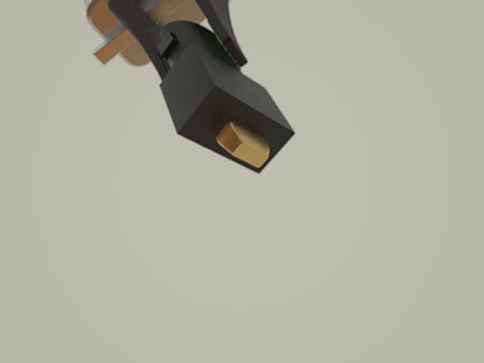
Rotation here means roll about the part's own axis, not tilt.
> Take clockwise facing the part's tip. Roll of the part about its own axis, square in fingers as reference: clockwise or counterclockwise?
Counterclockwise

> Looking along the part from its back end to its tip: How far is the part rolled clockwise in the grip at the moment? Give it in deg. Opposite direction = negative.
18

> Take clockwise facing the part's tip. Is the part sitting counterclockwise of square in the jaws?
Yes

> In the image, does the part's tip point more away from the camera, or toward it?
Toward
